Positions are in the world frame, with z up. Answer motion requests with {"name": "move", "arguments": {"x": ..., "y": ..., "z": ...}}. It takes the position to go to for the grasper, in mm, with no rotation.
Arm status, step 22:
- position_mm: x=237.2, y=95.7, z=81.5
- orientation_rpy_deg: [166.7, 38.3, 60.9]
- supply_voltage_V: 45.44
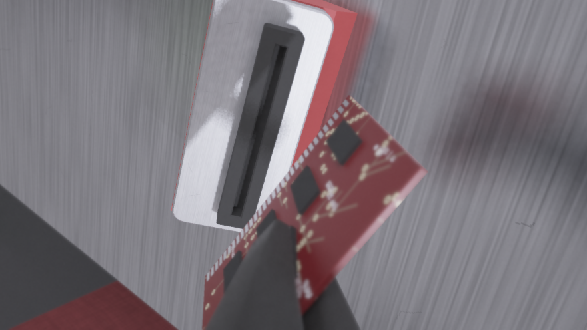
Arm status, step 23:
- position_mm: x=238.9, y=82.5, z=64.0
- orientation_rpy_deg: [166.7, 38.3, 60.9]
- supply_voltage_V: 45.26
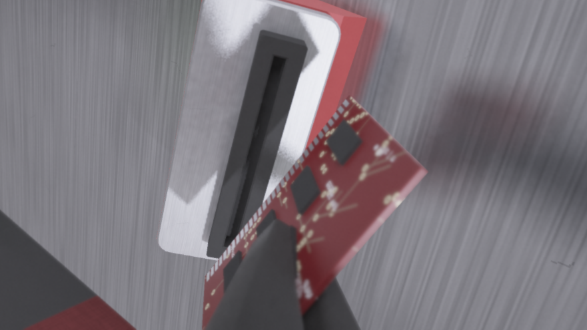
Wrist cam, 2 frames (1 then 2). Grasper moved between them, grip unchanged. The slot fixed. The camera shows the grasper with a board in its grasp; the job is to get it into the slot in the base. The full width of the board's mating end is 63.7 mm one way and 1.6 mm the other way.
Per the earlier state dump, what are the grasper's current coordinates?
x=238.9, y=82.5, z=64.0
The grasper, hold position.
{"name": "move", "arguments": {"x": 238.9, "y": 82.5, "z": 64.0}}
